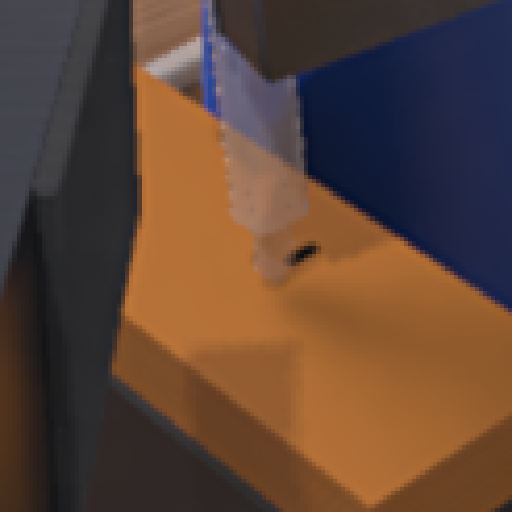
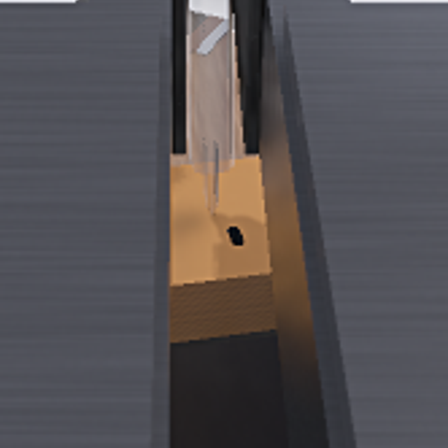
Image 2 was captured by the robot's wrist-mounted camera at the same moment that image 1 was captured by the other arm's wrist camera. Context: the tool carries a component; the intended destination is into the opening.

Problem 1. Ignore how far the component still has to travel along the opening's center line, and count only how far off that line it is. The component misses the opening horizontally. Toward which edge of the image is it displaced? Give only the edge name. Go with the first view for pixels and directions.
left

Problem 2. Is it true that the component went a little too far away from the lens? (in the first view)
No

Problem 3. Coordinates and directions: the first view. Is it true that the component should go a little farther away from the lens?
Yes

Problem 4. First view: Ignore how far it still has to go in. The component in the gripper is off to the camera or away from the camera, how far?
To the camera, 4.9 mm.

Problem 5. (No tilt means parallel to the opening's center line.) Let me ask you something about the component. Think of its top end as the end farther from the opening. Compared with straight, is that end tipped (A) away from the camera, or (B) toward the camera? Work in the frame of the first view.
B
